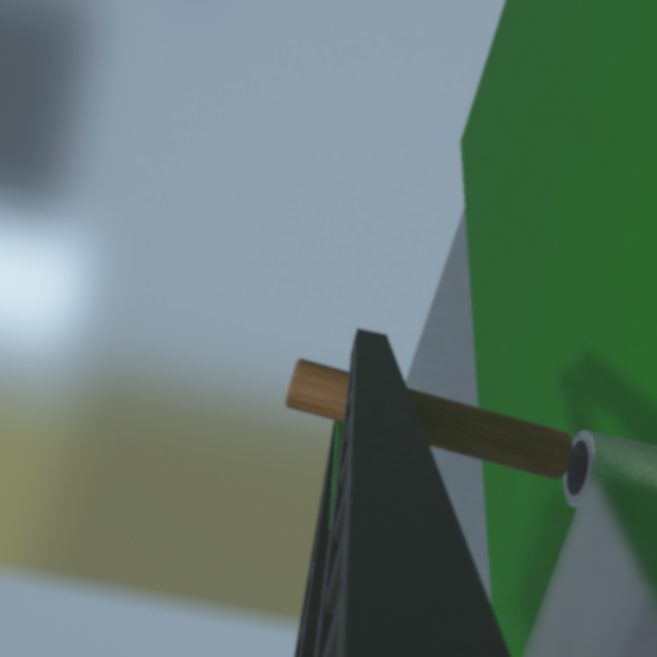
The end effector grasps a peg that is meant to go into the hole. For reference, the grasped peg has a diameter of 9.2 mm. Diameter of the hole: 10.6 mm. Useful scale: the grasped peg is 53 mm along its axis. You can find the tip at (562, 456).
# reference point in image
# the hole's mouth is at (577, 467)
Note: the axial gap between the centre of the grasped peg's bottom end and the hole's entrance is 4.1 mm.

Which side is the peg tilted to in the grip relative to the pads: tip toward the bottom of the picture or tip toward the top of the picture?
down

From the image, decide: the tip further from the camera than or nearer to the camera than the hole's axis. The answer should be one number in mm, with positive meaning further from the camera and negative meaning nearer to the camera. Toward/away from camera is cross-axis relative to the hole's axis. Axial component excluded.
-2.8

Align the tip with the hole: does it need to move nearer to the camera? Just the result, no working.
no

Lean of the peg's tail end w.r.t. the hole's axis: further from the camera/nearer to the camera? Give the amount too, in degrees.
2° nearer

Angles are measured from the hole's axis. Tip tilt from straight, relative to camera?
2° away from the camera.

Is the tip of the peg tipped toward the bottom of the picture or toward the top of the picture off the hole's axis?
down

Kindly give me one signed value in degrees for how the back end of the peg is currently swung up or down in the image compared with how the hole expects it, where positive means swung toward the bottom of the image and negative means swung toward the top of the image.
-3°

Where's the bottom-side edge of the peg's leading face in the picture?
(558, 478)

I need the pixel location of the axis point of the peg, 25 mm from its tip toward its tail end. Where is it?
(437, 421)

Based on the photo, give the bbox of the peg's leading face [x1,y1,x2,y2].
[553, 434, 572, 478]

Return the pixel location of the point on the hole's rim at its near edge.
(587, 470)

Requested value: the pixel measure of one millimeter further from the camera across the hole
1.9

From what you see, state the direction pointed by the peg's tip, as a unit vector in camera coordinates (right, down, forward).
[0.96, 0.27, 0.11]

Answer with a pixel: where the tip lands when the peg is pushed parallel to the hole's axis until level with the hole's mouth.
(583, 460)

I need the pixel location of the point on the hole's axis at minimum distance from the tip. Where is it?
(556, 463)
